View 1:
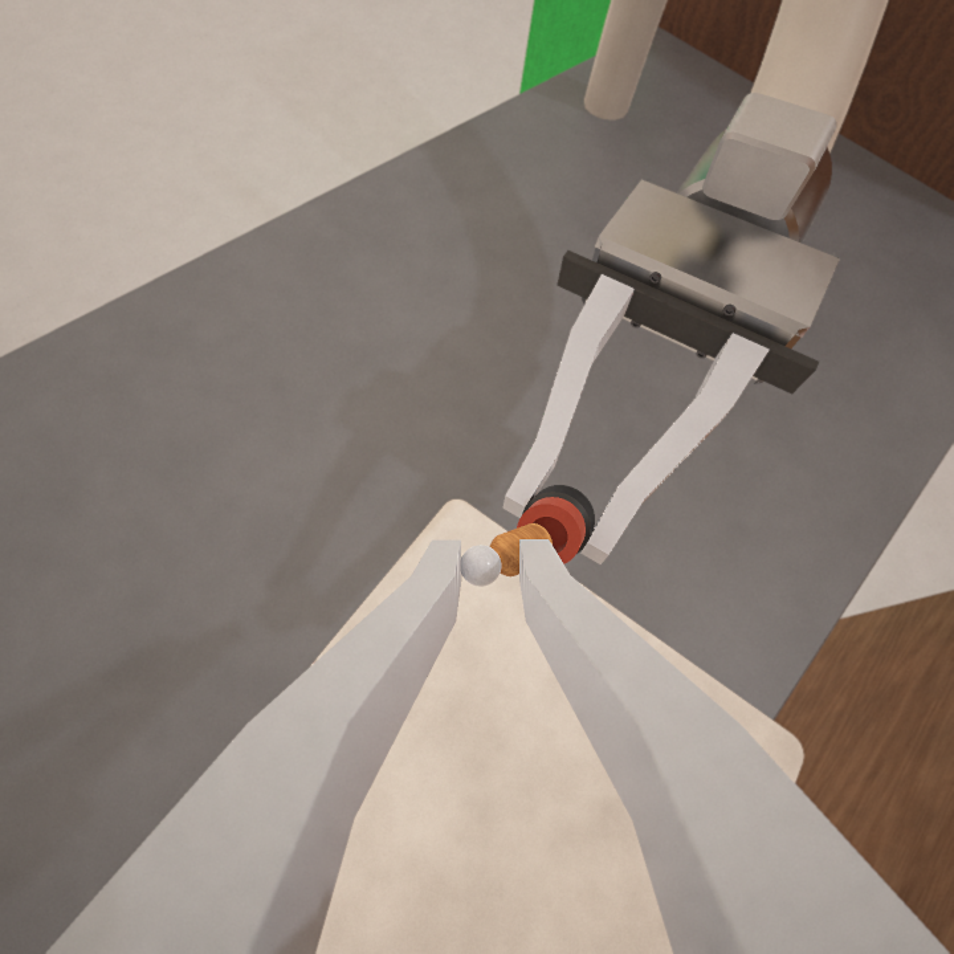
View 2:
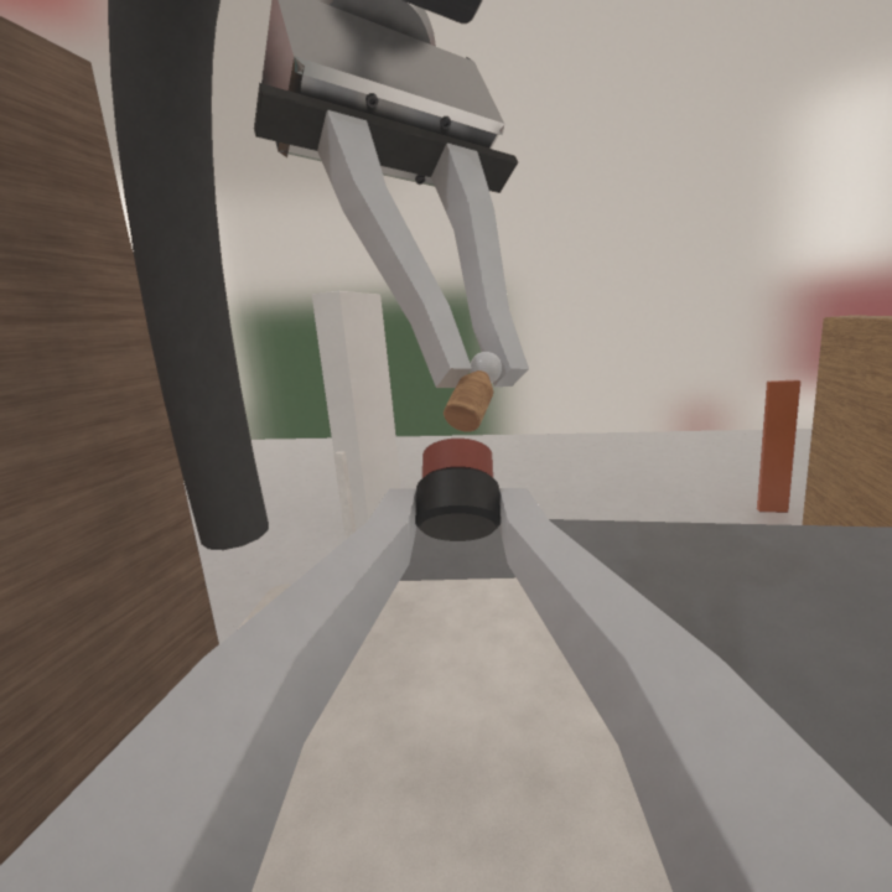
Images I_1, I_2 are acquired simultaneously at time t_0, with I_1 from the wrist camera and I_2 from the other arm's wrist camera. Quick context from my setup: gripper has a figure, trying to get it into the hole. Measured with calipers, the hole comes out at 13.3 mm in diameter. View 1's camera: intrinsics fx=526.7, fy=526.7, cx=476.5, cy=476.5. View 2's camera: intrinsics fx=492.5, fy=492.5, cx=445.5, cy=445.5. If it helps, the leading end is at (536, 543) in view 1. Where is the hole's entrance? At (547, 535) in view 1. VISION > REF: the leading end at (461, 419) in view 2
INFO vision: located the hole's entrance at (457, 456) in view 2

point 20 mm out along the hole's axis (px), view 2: (457, 404)
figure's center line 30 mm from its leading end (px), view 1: (471, 569)
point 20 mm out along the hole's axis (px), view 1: (533, 556)
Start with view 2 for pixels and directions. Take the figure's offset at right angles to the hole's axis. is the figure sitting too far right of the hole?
yes
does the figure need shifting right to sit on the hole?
no
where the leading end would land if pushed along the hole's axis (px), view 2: (461, 454)
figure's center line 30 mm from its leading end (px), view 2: (488, 361)
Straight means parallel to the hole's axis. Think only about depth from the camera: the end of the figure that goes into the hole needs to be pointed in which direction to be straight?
Away from the camera
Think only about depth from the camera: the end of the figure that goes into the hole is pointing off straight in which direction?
Toward the camera
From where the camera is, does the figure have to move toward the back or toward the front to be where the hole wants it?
back
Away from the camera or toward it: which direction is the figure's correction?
Away from the camera.
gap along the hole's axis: 0.0132 m
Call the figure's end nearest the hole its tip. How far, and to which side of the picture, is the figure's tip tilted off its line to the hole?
20° to the left
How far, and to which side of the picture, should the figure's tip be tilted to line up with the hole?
20° to the right
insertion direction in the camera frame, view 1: [0.34, -0.21, 0.92]
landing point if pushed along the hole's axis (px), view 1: (546, 530)
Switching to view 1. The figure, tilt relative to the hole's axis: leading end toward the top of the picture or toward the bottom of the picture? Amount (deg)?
down, 1°
